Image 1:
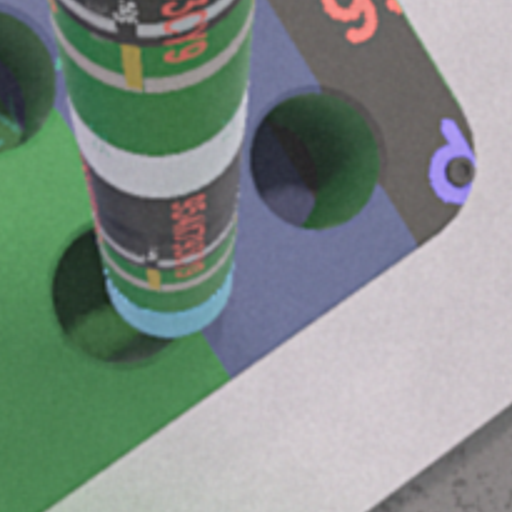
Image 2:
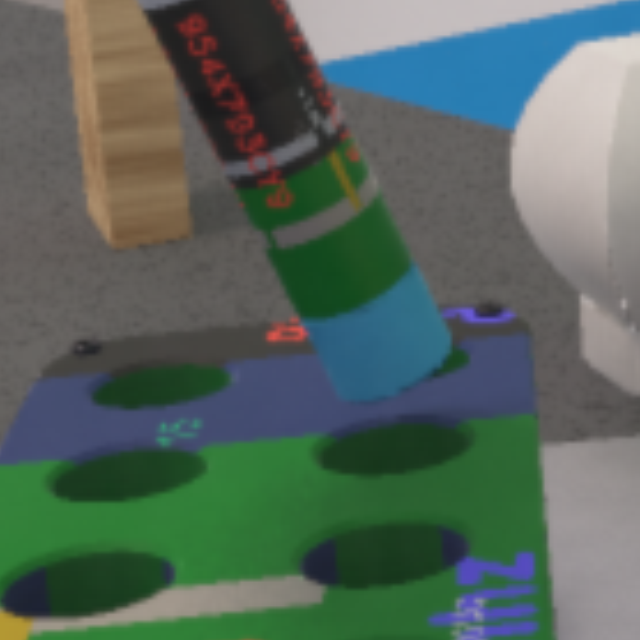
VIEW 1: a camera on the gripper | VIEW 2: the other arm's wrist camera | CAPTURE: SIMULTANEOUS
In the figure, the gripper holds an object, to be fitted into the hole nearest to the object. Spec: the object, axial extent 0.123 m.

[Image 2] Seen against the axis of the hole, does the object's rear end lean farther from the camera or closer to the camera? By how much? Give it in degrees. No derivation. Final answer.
closer, 5°
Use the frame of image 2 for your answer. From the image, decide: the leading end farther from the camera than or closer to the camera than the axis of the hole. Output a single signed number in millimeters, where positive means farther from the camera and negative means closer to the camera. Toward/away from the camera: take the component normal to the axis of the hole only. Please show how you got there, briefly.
Image 2: leading end at (398, 372), hole at (393, 444)
Image 1: leading end at (169, 278), hole at (123, 292)
Let g be the gap along the axis, d the offset away from image 2's camera, and s the offset to the right in image 2
s ≈ 1.3 mm
In image 2 it looks 8.4 mm out along the axis: 0.94 g + 0.35 d = 8.4
In image 1 it looks 5.8 mm out along the axis: 0.23 g + 0.87 d + 0.44 s = 5.8
Solving: g = 7.4 mm, d = 4.0 mm
Answer: 4.0
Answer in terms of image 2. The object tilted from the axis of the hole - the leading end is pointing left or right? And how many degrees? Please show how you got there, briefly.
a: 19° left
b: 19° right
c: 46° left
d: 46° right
Leading end at (398, 372)
30 mm back along its center line: (290, 156)
If it were straight, that would be at (375, 128)
The difference has a component of 86.5 px left
At about 8.7 px/mm, that's 86.5 / 8.7 = 9.9 mm
Its rear end leans asin(9.9 / 30) = 19° that way, so its leading end points right
Answer: b
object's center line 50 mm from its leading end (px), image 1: (160, 130)
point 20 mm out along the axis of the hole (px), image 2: (378, 282)
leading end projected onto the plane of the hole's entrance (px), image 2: (403, 430)
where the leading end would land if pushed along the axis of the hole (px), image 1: (154, 281)
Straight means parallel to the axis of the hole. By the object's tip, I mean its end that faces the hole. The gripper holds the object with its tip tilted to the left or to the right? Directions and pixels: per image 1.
The tip is tilted to the right.
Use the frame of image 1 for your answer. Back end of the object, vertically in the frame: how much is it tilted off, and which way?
12°, up
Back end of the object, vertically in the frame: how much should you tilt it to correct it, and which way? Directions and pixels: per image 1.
12°, down
